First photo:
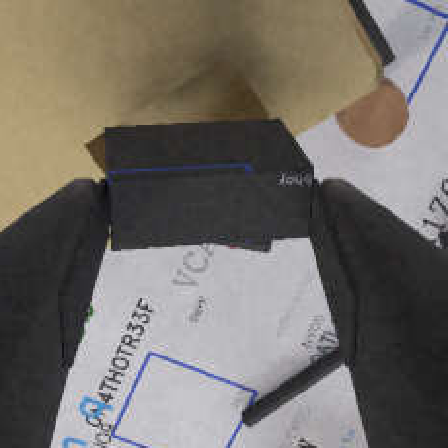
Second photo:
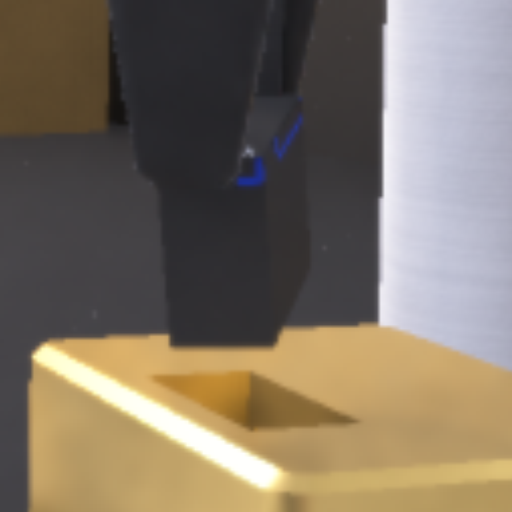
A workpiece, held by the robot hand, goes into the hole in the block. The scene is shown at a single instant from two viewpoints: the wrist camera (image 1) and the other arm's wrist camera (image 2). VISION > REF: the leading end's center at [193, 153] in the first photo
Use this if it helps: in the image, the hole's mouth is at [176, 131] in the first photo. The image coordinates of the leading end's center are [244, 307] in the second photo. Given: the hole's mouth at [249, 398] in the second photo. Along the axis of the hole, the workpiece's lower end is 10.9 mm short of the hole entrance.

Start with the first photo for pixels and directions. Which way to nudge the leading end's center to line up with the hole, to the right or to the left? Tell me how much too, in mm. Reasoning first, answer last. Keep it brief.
Leading end at [193, 153], hole at [176, 131]
Gap along the axis ≈ 10.9 mm
Pushed straight in, it lands at [194, 133]
Its miss has a component of 18.6 px to the right
Scale that way ≈ 5.64 px/mm
Offset = 18.6 / 5.64 = 3.3 mm
=> Left, 3.3 mm
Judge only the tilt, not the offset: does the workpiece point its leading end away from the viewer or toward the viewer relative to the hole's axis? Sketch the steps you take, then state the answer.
Leading end at [193, 153]
20 mm back along its center line: [212, 208]
If it were straight, that would be at [191, 200]
The difference has a component of 6.7 px away from the viewer
At about 6.59 px/mm, that's 6.7 / 6.59 = 1.0 mm
Its tail end leans asin(1.0 / 20) = 3° that way, so its leading end points toward the viewer
=> Toward
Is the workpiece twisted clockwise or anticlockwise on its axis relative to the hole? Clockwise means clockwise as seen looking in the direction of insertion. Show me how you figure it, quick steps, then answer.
Across its leading end, its midline runs from [105, 158] to [279, 148]
Matched to the hole, that would run from [121, 200] to [267, 105]
So it's rolled about 32° clockwise
=> Clockwise
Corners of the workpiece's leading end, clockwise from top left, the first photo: [103, 125], [280, 117], [277, 179], [106, 189]
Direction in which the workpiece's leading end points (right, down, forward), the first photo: [-0.15, -0.35, 0.92]
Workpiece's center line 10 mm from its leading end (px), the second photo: [238, 220]
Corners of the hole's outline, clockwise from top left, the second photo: [144, 376], [249, 370], [363, 423], [250, 430]
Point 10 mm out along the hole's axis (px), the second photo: [252, 310]
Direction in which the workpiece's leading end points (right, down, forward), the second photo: [0.06, 0.96, 0.28]
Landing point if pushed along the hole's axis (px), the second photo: [241, 404]
